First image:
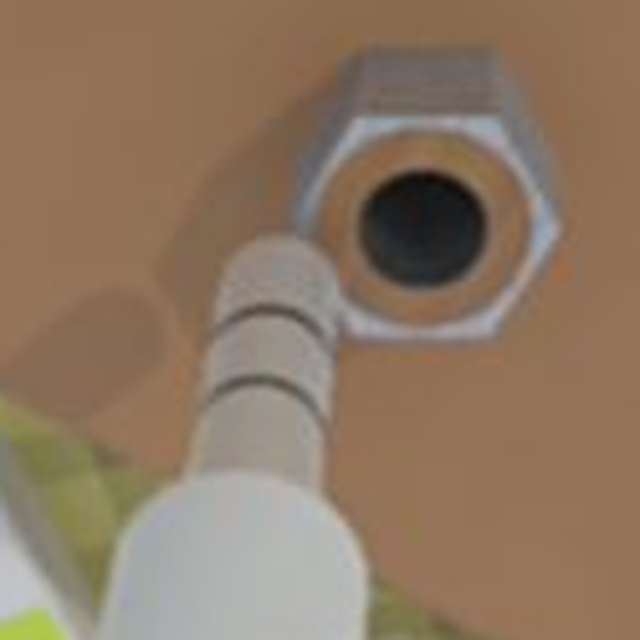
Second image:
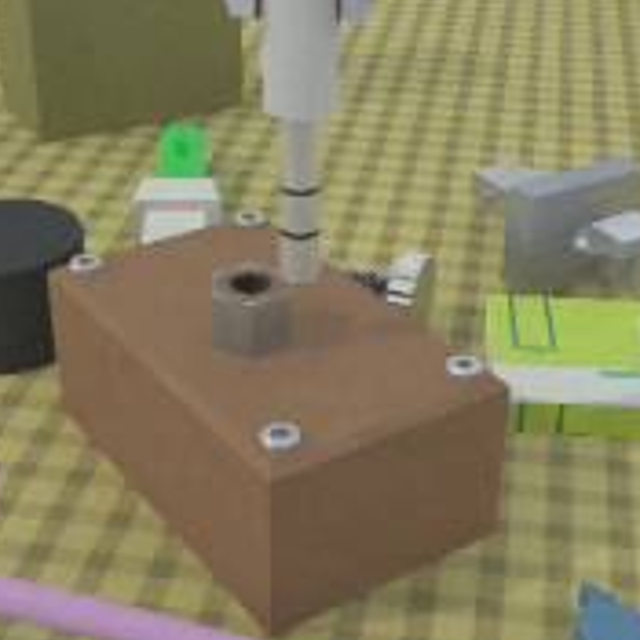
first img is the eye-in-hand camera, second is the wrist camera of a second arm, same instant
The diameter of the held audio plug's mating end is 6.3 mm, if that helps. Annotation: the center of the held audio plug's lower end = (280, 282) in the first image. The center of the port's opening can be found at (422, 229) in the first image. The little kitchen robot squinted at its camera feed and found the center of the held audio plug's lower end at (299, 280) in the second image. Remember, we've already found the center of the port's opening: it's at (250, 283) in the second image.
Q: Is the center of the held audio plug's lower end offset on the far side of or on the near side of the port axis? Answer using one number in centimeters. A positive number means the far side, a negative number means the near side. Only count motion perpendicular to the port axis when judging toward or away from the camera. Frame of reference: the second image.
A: -0.13

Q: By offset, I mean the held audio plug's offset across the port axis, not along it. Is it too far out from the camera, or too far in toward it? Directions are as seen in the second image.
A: Too far in toward the camera, 1.3 mm.

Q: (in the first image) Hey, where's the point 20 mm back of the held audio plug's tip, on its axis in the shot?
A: (255, 468)

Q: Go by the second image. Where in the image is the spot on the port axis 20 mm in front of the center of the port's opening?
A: (248, 171)

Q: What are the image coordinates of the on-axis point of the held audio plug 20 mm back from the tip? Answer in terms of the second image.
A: (300, 167)

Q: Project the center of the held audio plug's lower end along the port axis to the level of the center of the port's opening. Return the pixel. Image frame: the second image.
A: (299, 287)

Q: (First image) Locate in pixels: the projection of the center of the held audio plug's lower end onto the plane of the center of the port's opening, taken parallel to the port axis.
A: (281, 272)
